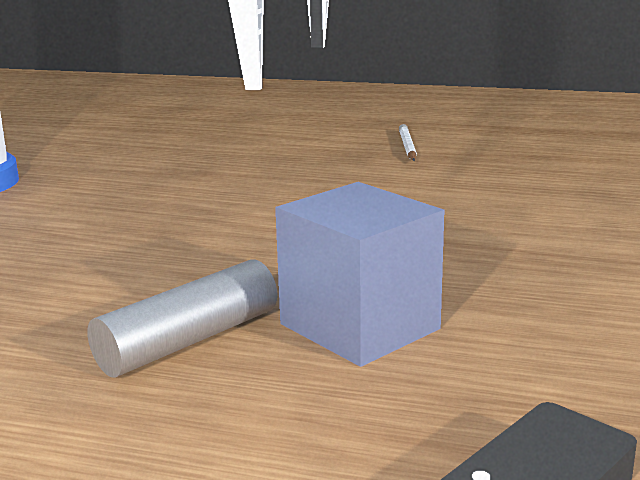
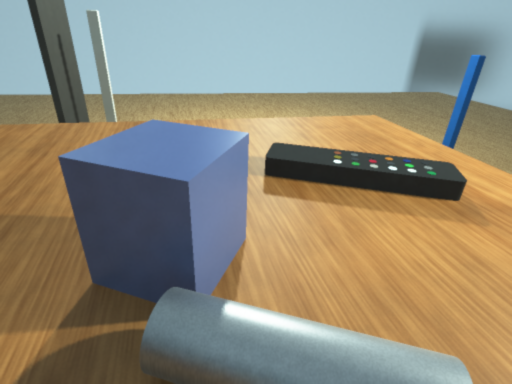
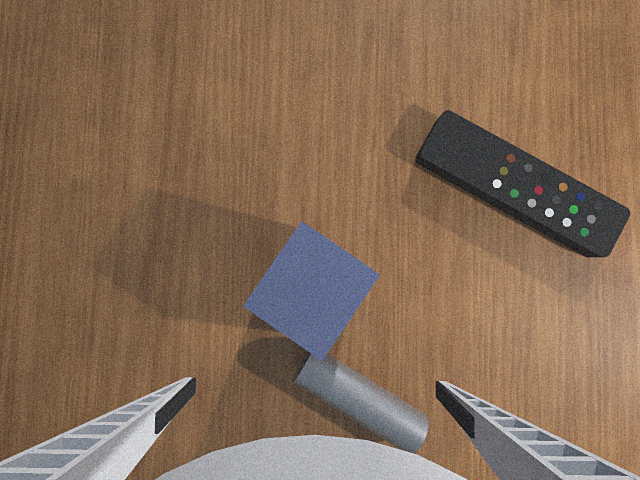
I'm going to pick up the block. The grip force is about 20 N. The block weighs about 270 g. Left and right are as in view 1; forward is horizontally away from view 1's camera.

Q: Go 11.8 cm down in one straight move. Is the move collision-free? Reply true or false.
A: true
